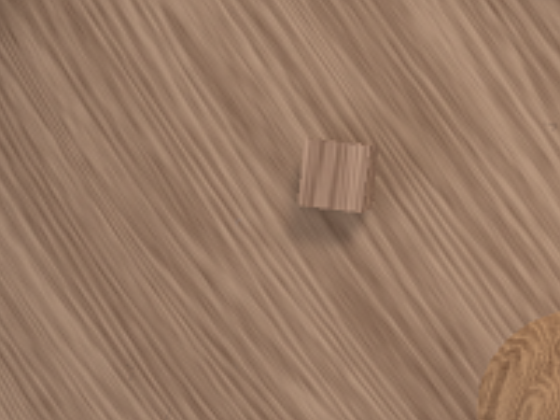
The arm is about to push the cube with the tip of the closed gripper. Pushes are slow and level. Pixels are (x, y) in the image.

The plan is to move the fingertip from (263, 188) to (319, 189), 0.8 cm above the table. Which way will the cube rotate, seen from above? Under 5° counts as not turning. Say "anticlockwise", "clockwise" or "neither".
anticlockwise
